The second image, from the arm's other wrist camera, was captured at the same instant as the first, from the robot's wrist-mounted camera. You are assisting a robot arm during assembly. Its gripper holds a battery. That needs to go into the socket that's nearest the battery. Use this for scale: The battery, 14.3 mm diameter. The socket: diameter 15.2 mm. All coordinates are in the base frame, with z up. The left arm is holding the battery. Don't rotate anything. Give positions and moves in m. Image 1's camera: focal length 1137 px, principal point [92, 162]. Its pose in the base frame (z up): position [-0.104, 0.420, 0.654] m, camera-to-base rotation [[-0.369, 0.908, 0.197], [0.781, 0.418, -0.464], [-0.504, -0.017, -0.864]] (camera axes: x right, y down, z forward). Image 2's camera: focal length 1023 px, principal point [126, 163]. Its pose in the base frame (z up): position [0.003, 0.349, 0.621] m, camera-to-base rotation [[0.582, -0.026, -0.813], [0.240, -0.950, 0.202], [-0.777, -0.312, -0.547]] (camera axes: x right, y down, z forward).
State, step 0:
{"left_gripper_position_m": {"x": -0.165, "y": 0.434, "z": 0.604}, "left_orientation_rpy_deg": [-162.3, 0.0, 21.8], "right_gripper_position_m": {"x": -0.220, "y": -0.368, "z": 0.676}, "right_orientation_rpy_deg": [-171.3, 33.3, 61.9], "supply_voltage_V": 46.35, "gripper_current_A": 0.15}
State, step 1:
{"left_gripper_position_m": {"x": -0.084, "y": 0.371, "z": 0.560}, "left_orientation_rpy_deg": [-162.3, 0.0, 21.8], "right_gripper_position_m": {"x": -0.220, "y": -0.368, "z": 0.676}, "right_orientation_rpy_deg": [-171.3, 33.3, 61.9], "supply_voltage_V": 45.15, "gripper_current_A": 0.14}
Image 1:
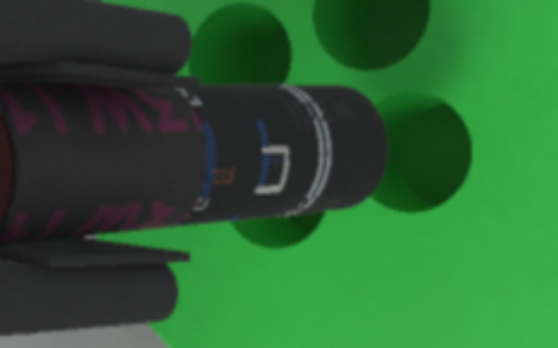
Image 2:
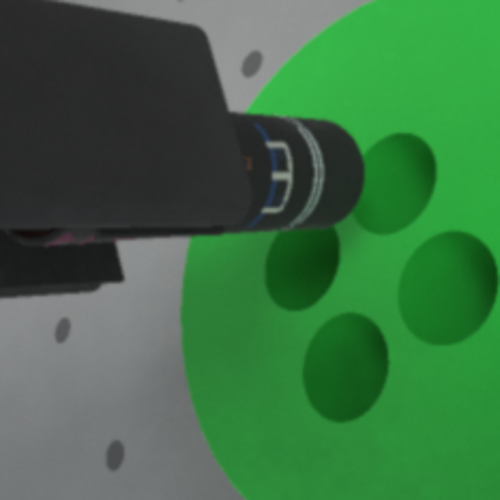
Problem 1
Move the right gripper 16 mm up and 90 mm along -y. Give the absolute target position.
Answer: {"x": -0.220, "y": -0.458, "z": 0.692}
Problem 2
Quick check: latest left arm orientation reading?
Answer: [-162.3, 0.0, 21.8]
